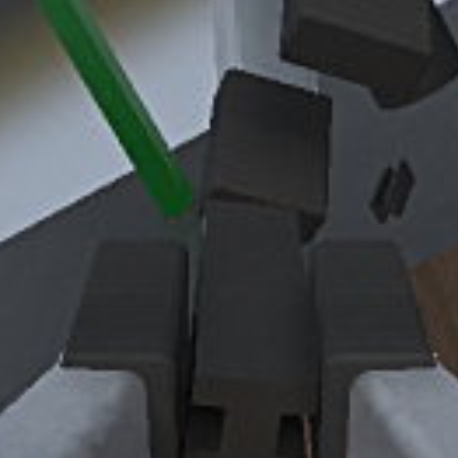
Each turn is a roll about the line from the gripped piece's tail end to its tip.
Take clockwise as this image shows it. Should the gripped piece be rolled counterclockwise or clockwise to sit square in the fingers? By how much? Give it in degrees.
8° counterclockwise
